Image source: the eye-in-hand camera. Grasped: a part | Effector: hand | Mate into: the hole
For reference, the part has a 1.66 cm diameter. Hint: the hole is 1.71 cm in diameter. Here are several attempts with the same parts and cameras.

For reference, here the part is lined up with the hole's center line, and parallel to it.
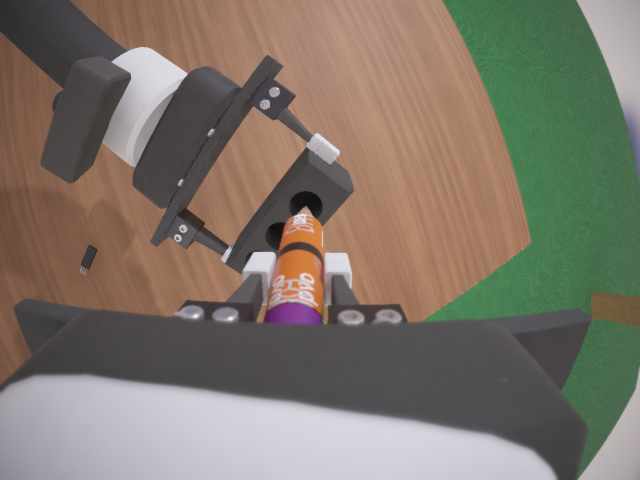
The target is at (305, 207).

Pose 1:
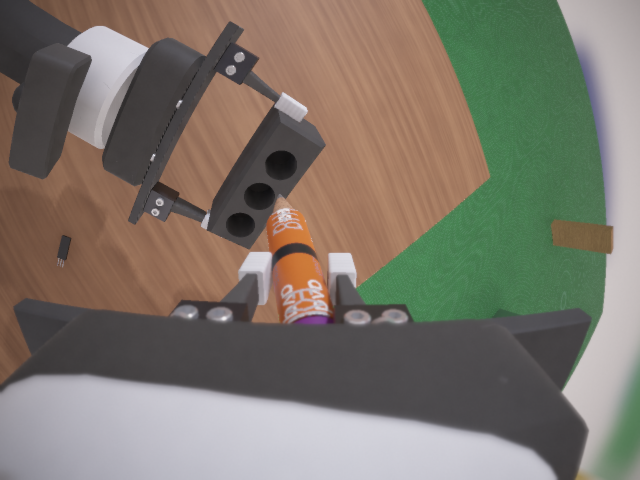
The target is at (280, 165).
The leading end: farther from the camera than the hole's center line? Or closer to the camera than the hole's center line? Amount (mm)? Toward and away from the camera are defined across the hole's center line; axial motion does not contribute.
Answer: 9.0 mm farther
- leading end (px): (279, 195)
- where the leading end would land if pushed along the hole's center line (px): (277, 181)
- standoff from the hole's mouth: 15.8 mm

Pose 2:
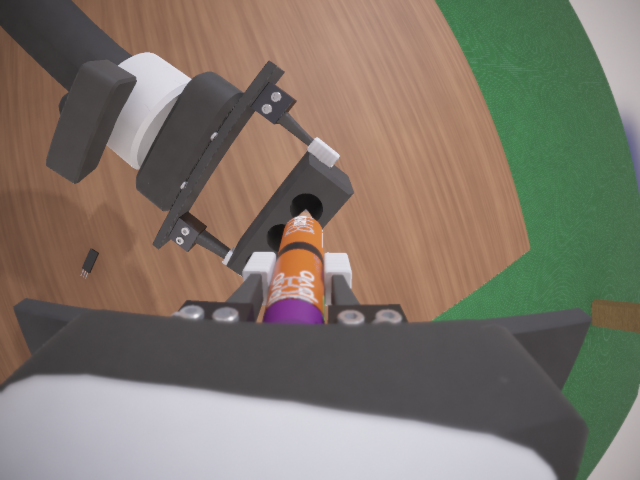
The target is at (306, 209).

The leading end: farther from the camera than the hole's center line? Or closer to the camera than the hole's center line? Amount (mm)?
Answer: 0.0 mm
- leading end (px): (305, 211)
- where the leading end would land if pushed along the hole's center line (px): (306, 209)
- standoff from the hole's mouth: 3.0 mm

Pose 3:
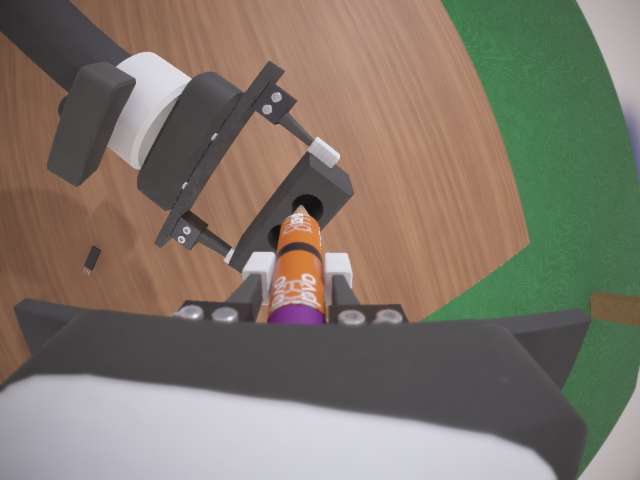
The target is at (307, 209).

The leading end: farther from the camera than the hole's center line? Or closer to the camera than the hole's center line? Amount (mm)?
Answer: 3.2 mm closer
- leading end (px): (301, 206)
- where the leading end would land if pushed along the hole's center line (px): (301, 203)
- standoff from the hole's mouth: 4.3 mm

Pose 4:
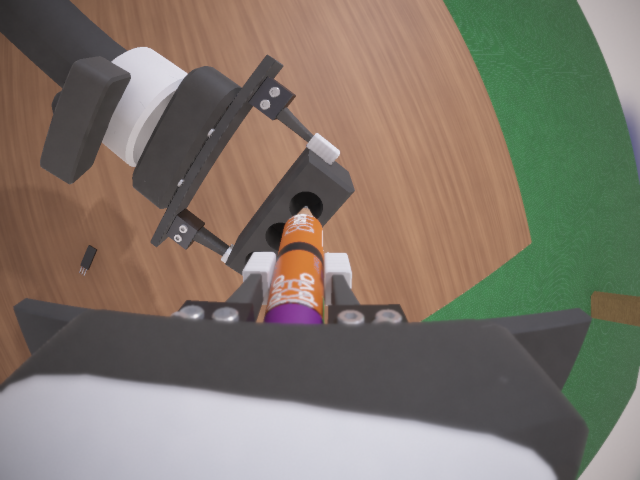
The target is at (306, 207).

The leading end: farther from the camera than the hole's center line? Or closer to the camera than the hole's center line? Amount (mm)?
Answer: 0.0 mm
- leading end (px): (305, 207)
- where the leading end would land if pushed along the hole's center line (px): (305, 207)
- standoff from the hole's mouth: 0.2 mm

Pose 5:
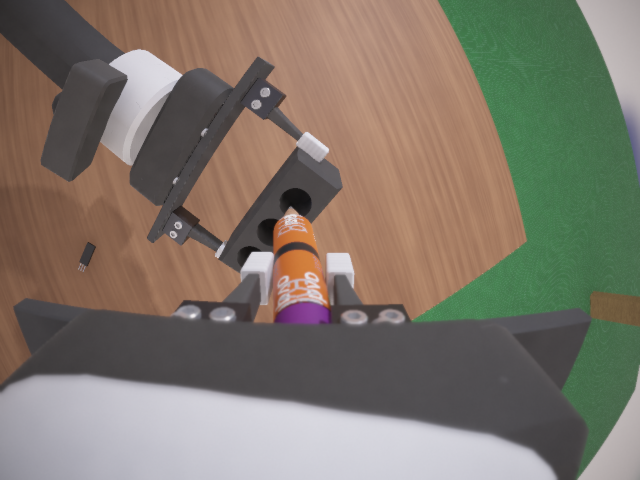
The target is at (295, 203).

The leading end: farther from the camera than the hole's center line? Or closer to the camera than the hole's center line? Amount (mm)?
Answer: 0.5 mm farther
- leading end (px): (290, 208)
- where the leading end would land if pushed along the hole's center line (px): (291, 203)
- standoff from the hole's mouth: 6.2 mm

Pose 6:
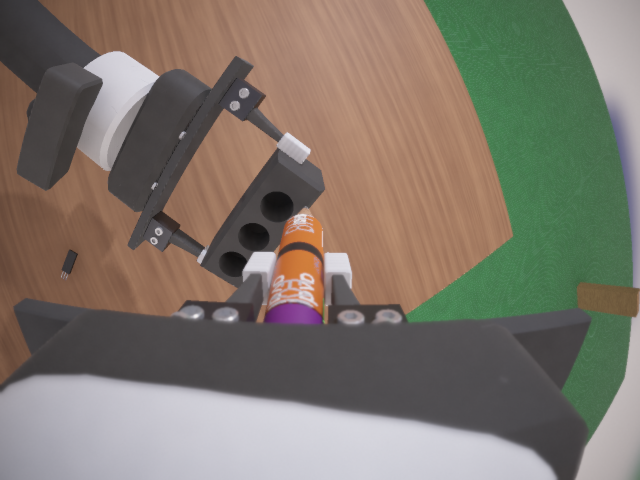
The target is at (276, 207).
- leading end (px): (305, 207)
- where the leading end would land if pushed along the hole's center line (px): (305, 206)
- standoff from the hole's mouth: 0.8 mm

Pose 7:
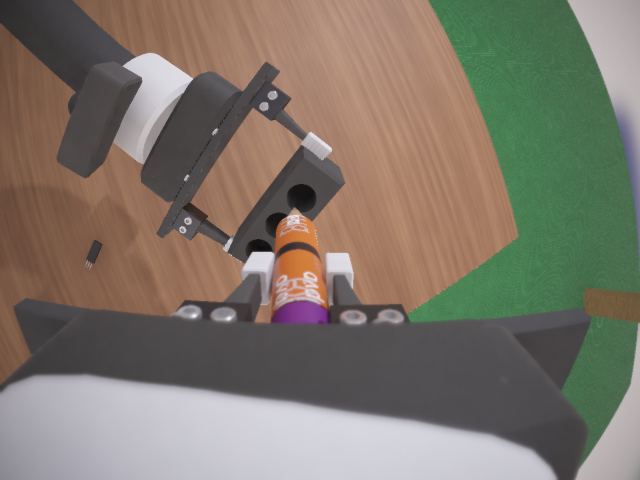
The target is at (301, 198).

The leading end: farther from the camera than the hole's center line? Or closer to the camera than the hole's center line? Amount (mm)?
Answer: 0.8 mm closer
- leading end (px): (294, 209)
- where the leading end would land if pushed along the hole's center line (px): (296, 196)
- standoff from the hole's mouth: 19.0 mm
